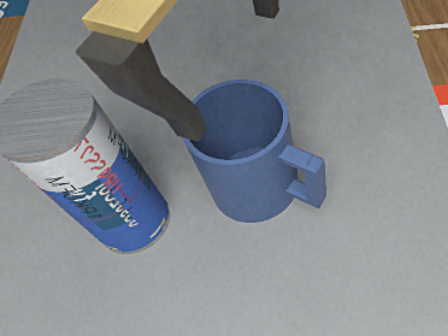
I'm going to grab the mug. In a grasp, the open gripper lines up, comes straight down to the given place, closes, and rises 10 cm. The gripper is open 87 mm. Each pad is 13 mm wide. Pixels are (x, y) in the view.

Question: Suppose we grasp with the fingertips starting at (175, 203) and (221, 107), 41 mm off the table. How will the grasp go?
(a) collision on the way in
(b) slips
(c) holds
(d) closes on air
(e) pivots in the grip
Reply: b
